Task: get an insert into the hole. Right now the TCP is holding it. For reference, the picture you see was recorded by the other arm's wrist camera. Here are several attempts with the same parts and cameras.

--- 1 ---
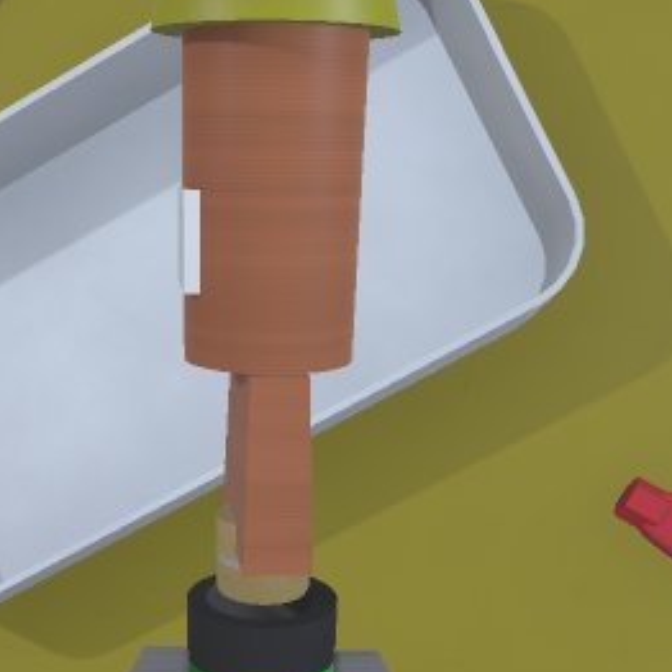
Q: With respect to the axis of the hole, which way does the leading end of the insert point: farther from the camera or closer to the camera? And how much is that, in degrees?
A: 0°

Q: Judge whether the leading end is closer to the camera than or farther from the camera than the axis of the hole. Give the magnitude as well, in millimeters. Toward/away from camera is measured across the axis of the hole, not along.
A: 0.0 mm

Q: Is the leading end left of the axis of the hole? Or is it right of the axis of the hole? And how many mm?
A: 0.0 mm
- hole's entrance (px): (262, 596)

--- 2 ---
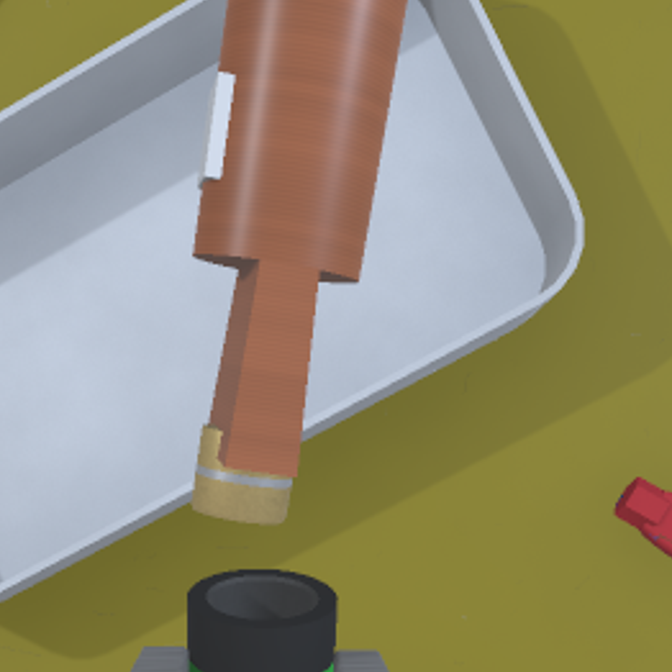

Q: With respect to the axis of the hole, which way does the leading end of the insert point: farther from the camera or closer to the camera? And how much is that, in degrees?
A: closer, 10°

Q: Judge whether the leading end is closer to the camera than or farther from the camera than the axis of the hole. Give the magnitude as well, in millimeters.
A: closer, 1.4 mm

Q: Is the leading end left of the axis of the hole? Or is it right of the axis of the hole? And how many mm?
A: left, 3.0 mm
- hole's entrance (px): (262, 596)

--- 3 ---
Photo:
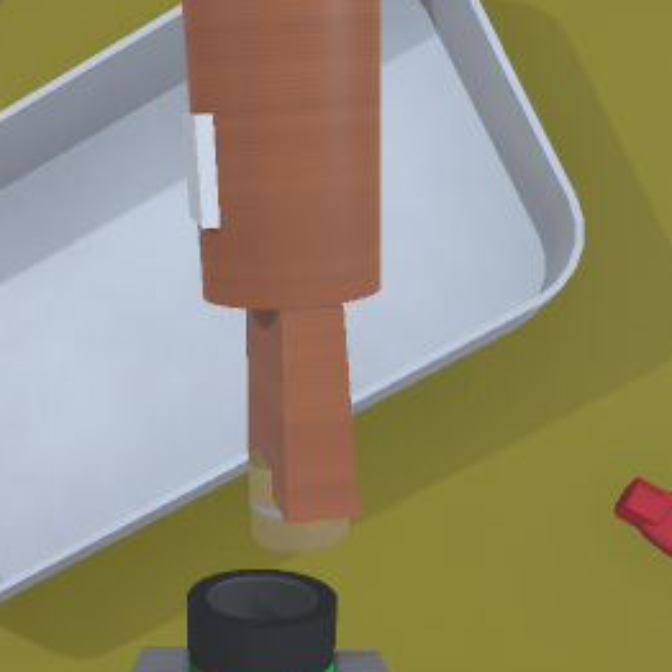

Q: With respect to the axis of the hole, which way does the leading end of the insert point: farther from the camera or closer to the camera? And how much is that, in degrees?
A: farther, 3°

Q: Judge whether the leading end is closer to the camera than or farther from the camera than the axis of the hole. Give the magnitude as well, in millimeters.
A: closer, 2.2 mm

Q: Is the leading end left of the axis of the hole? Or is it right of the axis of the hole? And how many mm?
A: right, 4.2 mm
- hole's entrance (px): (262, 596)

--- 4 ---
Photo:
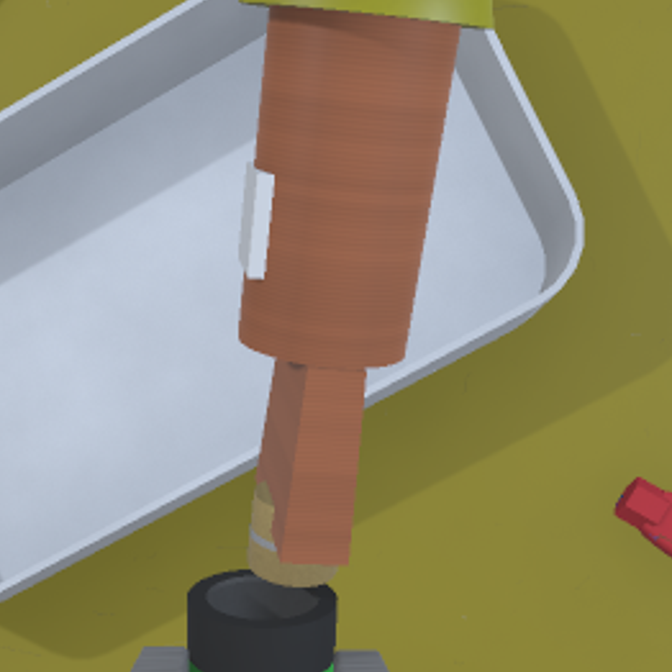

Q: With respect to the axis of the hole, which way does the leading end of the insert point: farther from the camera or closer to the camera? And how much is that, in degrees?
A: farther, 4°

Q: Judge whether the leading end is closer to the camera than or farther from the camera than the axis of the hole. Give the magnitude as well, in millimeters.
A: farther, 2.6 mm

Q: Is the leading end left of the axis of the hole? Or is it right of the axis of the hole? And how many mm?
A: right, 3.4 mm
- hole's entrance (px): (262, 596)

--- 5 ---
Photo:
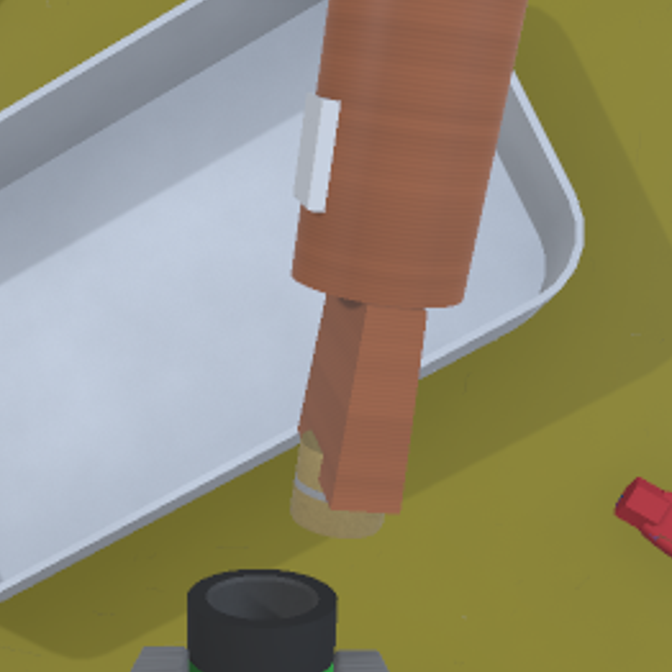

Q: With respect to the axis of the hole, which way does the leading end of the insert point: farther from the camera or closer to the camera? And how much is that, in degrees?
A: farther, 5°

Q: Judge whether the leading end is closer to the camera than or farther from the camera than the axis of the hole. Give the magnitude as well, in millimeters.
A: farther, 2.2 mm

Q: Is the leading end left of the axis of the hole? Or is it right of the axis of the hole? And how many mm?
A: right, 8.3 mm
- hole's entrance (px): (262, 596)
